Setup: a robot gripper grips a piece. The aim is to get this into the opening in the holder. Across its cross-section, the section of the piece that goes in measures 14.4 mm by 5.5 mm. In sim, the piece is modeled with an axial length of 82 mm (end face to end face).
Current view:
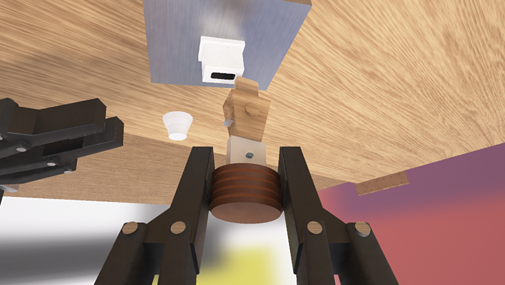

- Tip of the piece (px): [246, 81]
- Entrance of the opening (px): [223, 76]
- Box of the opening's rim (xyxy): [211, 72, 234, 79]
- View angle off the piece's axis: 42.7°
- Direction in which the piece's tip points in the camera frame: [0.00, -0.81, 0.58]
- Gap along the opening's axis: 6.5 mm
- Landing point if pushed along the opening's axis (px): [245, 73]

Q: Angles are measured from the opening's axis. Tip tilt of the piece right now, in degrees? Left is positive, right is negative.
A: -5.6°

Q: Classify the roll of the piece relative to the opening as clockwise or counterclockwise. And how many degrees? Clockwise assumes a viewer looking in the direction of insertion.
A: Clockwise, 9.2°

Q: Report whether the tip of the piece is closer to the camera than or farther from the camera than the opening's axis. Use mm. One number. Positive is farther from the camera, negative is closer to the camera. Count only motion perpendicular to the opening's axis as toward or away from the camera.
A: -0.6

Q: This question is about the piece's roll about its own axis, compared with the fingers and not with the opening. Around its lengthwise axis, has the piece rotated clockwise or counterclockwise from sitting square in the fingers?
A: Clockwise

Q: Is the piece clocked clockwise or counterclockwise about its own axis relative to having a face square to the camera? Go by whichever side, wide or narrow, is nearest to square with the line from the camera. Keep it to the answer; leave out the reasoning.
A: Clockwise

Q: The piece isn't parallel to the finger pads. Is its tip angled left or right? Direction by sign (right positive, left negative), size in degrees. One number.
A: 0.0

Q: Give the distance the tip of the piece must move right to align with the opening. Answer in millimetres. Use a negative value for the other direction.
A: -14.0

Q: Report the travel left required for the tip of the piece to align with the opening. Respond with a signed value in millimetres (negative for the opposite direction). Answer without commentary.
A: 14.0

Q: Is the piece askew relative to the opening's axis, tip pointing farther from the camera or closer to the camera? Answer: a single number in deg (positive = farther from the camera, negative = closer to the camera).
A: 10.6

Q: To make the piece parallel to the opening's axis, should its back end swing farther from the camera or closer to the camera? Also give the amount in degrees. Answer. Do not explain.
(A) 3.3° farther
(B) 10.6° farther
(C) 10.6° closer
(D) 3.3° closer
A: B
